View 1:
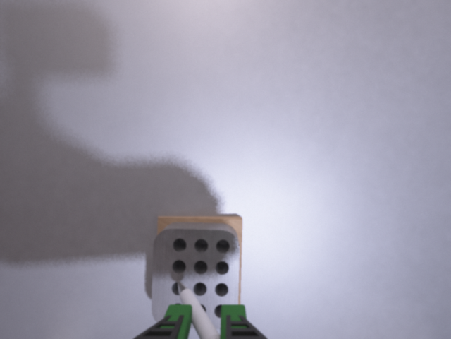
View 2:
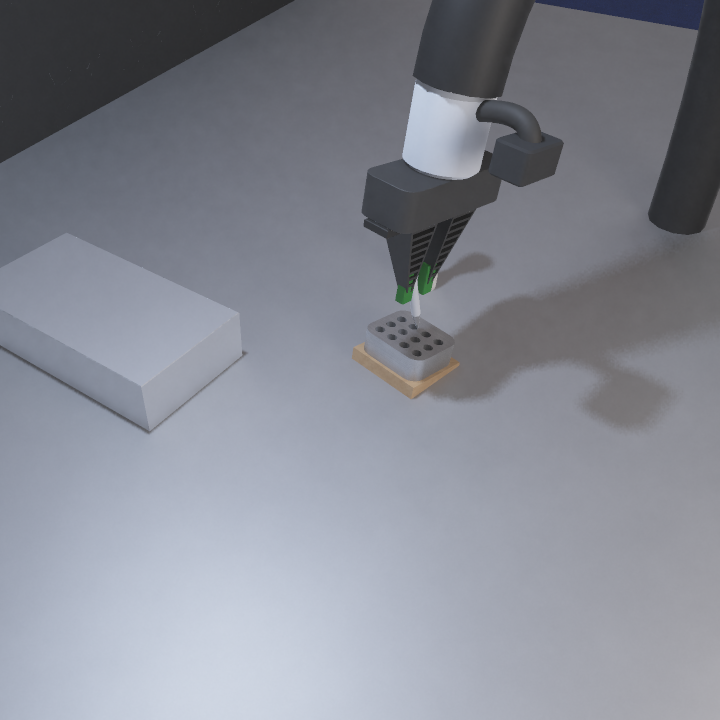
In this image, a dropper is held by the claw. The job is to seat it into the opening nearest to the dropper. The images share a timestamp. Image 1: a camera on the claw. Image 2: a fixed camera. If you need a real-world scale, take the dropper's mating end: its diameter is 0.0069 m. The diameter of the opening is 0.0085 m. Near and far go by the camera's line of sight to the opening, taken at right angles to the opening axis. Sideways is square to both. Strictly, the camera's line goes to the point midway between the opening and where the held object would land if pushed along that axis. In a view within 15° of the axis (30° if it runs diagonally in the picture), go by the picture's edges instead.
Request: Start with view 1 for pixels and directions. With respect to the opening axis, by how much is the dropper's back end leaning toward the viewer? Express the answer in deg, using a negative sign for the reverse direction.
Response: 9
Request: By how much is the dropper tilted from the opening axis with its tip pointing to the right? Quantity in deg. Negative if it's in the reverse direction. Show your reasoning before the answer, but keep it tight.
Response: Tip at (178, 281)
50 mm back along its center line: (203, 325)
If it were straight, that would be at (157, 331)
The difference has a component of 40.7 px to the right
At about 2.28 px/mm, that's 40.7 / 2.28 = 17.9 mm
Its back end leans asin(17.9 / 50) = 21° that way, so its tip points to the left
Final answer: -21
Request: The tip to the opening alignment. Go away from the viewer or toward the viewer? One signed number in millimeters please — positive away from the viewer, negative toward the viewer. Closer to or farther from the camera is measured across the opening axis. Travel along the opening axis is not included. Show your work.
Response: View 1: tip at (178, 281), opening at (178, 288)
View 2: tip at (417, 328), opening at (413, 326)
Let g be the gap along the axis, d the offset away from view 1's camera, and s the offset to the right in view 1
s ≈ -1.6 mm
In view 1 it looks -3.5 mm out along the axis: 0.44 g + 0.9 d + 0.01 s = -3.5
In view 2 it looks -0.9 mm out along the axis: 0.85 g + 0.44 d - 0.3 s = -0.9
Solving: g = 0.5 mm, d = -4.1 mm
Final answer: 4.1
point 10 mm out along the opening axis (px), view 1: (175, 296)
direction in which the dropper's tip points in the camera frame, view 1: [-0.39, 0.01, 0.92]
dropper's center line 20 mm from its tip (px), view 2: (415, 313)
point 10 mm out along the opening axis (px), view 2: (415, 316)
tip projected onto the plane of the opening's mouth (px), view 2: (417, 329)
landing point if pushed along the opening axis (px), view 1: (178, 281)
